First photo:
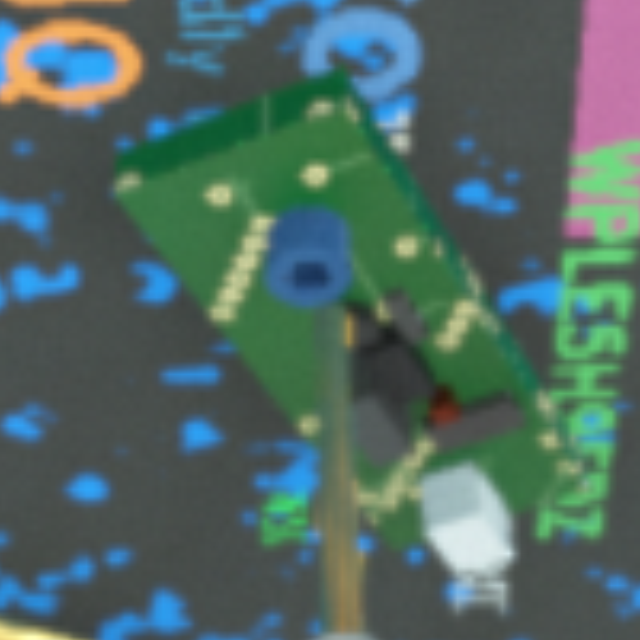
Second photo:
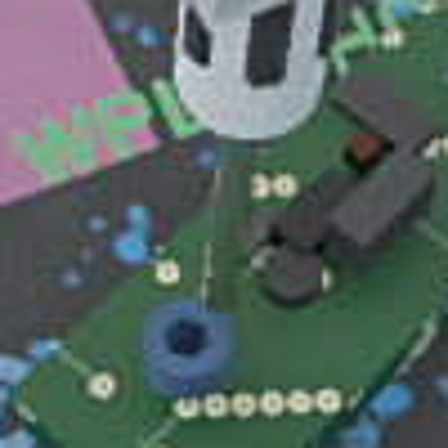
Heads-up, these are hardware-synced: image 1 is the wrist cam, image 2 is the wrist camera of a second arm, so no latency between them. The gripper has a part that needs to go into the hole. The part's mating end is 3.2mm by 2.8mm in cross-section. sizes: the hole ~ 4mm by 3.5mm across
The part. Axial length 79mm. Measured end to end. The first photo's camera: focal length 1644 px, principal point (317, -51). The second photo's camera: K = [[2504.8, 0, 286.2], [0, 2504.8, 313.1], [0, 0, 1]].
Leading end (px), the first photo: (330, 311)
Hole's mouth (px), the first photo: (308, 277)
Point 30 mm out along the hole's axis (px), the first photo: (322, 590)
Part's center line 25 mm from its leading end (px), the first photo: (340, 577)
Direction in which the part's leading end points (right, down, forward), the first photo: [-0.02, -0.64, 0.77]
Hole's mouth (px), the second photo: (187, 337)
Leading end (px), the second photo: (220, 300)
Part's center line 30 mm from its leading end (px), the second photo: (244, 103)
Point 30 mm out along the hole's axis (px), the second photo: (181, 148)
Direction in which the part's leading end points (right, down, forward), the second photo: [-0.08, 0.48, 0.87]
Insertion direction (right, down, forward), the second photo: [-0.02, 0.47, 0.88]
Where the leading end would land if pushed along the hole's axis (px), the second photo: (220, 304)
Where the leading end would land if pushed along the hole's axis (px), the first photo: (330, 306)
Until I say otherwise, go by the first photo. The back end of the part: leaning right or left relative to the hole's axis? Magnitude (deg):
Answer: Left, 1°
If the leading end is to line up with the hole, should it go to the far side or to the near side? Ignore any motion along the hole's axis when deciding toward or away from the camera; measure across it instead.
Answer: Near side
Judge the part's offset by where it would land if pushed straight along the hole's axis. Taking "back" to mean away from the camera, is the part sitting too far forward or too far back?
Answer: too far back
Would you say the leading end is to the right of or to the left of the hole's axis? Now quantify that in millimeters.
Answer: Right, 1.7 mm
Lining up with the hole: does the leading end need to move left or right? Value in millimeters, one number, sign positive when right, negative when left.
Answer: -1.7
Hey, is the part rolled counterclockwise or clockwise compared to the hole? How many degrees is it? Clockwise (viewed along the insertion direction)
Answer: Hard to tell from this view: probably between 45° clockwise and 14° clockwise. I'd look again from closer, or from another side.
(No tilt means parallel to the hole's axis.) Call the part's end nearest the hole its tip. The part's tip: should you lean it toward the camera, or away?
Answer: away
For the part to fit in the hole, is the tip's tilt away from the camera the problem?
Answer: No
